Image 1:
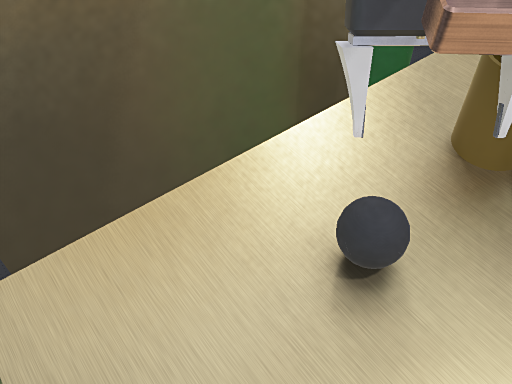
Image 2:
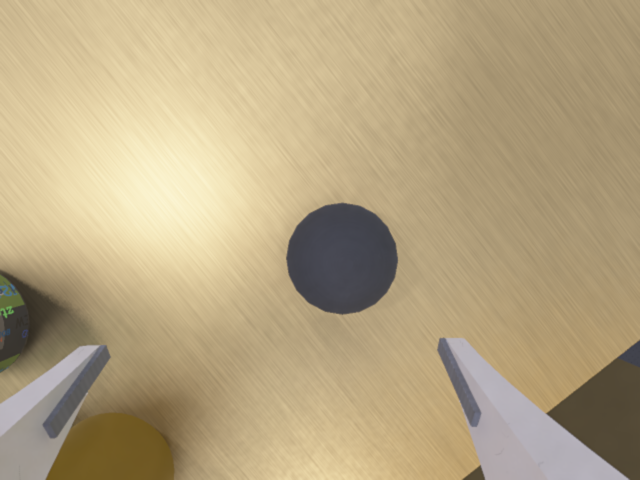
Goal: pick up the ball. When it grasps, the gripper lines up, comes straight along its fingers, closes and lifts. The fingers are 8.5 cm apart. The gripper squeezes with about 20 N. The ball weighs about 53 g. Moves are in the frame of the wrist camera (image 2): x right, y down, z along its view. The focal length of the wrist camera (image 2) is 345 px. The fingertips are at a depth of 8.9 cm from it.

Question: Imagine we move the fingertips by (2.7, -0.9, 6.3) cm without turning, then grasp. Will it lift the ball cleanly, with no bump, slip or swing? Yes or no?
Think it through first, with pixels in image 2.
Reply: Open fingertips: (259, 284) and (451, 281)
Their height above the table: 4.9 cm
Way in: clear.
The fingers overlap it by 0.4 cm from their tips.
They meet a corner or a slope.
That's too steep for friction to hold.
Answer: No

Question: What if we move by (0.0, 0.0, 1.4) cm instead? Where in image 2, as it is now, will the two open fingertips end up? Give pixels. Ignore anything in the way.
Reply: (137, 335) and (422, 329)

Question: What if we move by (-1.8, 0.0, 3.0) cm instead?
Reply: (109, 322) and (355, 317)

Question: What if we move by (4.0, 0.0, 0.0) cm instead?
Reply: (265, 350) and (590, 343)

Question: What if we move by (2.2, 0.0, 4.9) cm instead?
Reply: (238, 311) and (450, 306)

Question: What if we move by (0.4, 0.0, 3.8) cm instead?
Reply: (182, 317) and (413, 312)

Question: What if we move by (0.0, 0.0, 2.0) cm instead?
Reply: (148, 329) and (416, 324)

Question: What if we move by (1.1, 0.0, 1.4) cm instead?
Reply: (175, 334) and (457, 329)
